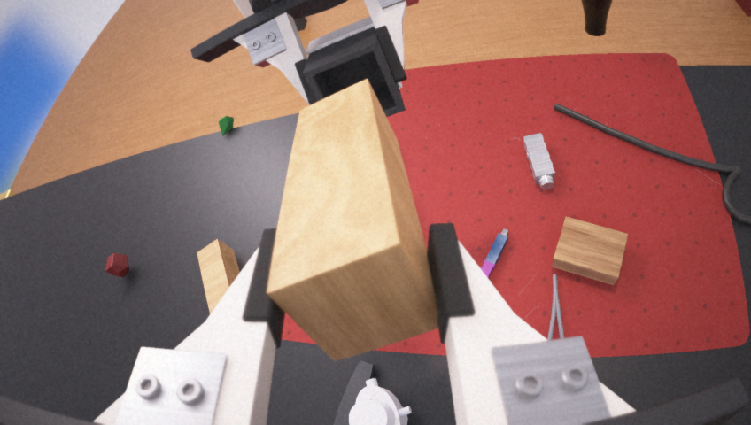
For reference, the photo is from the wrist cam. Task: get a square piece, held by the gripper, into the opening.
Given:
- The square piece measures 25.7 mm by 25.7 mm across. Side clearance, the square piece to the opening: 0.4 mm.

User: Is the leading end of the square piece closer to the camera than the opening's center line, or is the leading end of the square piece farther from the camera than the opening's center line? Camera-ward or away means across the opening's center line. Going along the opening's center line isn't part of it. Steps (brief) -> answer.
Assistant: Tip at (349, 124), opening at (355, 91)
Gap along the axis ≈ 30.2 mm
Pushed straight in, it lands at (350, 93)
Its miss has a component of 2.1 px farther from the camera
Scale that way ≈ 2.21 px/mm
Offset = 2.1 / 2.21 = 1.0 mm
Answer: Farther
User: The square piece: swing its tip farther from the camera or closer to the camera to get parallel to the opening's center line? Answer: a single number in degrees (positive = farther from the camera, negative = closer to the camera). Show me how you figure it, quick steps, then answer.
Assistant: If it were straight, the square piece would be seen about 26° from end-on
It's seen about 25° from end-on
Its back end leans 26 - 25 = 1° closer to the camera, so its tip points farther from the camera
Answer: -1
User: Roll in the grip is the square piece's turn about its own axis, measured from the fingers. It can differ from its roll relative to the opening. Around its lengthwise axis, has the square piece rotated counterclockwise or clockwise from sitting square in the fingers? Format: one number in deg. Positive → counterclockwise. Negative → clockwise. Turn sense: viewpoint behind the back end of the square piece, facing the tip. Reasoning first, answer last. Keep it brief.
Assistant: Across its tip, its midline runs from (317, 139) to (382, 109)
Square in the fingers, that would run from (313, 127) to (385, 122)
So it's rolled about 23° counterclockwise
Answer: +23
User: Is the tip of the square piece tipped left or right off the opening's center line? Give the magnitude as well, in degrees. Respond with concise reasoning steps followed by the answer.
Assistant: Tip at (349, 124)
50 mm back along its center line: (354, 209)
If it were straight, that would be at (348, 212)
The difference has a component of 6.0 px right
At about 4.01 px/mm, that's 6.0 / 4.01 = 1.5 mm
Its back end leans asin(1.5 / 50) = 2° that way, so its tip points left
Answer: Left, 2°
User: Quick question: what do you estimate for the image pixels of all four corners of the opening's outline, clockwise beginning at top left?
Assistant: (313, 76), (372, 51), (396, 106), (339, 128)
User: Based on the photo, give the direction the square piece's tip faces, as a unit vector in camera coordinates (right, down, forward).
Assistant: [-0.08, -0.60, 0.80]
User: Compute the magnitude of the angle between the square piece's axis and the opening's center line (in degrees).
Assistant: 2°
